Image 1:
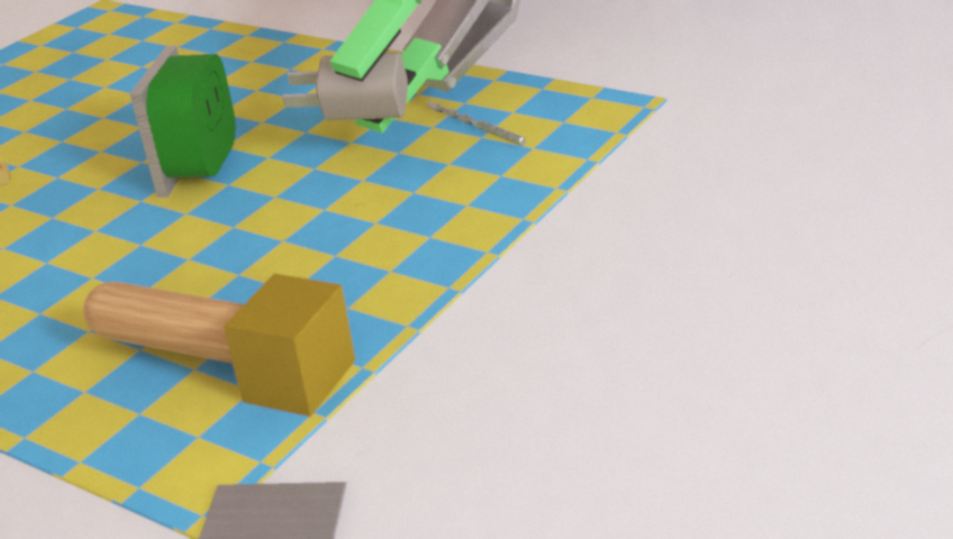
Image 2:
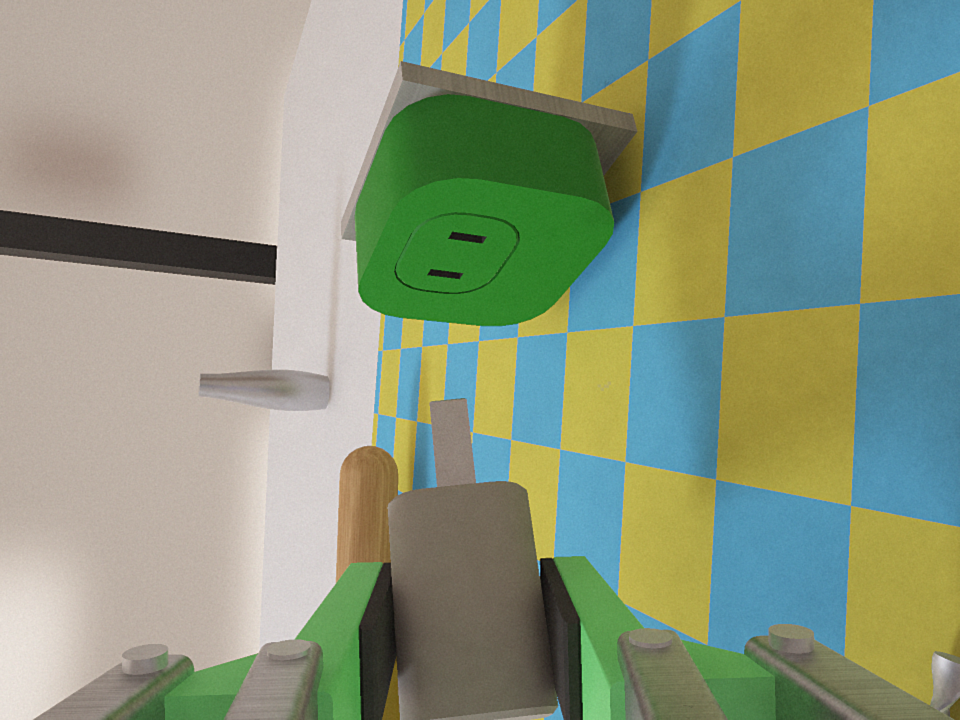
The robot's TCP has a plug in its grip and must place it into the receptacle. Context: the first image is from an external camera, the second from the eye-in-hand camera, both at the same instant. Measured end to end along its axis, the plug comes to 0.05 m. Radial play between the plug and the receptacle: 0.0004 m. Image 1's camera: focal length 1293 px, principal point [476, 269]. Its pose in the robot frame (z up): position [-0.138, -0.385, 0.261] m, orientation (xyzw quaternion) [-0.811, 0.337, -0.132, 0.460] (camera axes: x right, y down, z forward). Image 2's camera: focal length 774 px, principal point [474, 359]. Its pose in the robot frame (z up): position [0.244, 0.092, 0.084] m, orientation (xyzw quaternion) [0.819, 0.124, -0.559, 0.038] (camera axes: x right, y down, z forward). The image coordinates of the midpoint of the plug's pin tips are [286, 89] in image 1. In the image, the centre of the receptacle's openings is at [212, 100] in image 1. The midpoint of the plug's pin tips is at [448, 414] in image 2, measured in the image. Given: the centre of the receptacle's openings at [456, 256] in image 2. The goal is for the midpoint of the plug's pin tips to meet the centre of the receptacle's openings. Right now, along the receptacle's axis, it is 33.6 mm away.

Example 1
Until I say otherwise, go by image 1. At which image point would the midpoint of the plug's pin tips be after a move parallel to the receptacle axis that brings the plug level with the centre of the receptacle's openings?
[209, 93]
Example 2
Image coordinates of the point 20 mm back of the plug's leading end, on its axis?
[332, 88]
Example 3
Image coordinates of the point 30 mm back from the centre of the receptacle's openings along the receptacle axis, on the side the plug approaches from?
[280, 98]
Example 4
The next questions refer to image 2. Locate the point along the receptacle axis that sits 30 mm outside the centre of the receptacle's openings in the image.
[472, 394]
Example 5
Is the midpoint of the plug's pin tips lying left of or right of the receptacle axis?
Left
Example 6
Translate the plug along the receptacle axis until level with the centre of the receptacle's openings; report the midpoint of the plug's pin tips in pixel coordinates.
[433, 258]
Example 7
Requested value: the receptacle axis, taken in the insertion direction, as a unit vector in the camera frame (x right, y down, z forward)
[-0.11, -0.89, 0.45]
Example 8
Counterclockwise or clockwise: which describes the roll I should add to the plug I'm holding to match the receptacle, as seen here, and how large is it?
Clockwise, 21°.
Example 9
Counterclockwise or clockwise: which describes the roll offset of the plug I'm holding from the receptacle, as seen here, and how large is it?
Counterclockwise, 21°.
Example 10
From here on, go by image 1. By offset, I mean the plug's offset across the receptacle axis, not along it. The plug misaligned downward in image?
No
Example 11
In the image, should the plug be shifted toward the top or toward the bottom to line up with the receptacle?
Toward the bottom
